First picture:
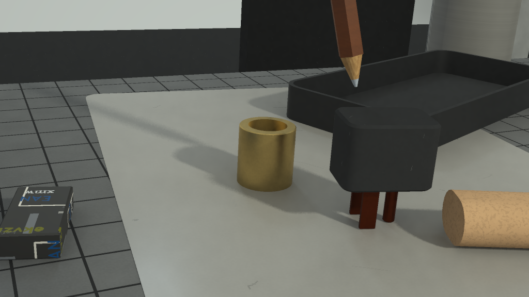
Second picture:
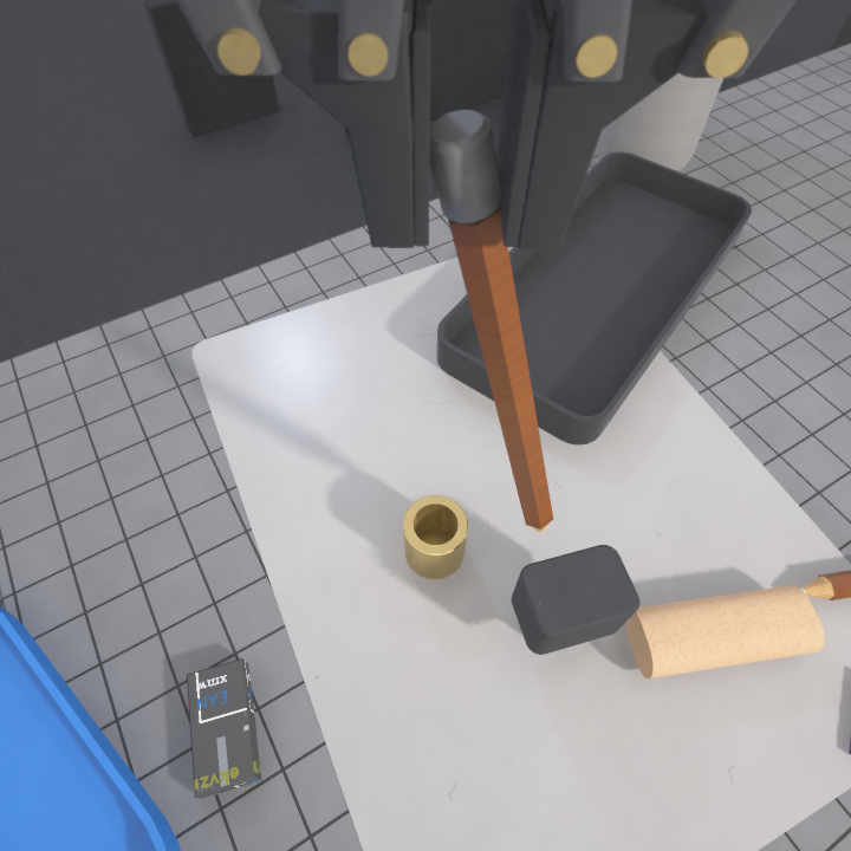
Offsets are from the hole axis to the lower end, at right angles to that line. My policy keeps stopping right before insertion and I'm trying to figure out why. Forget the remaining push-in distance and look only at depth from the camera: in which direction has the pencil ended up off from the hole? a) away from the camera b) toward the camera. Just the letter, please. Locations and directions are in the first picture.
b

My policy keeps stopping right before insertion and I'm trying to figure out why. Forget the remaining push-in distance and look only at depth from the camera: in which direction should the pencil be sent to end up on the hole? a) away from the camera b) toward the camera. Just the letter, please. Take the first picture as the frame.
a

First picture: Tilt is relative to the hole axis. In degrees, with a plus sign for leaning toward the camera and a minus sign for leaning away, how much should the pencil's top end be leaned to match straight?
+2°

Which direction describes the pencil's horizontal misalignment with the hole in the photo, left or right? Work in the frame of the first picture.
Right

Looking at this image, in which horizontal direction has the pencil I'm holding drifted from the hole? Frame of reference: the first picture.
To the right.

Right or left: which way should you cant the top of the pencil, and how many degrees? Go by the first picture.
Right, 14 degrees

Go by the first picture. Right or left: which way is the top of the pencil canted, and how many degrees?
Left, 14 degrees

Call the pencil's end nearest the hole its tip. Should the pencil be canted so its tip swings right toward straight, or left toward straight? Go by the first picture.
Left
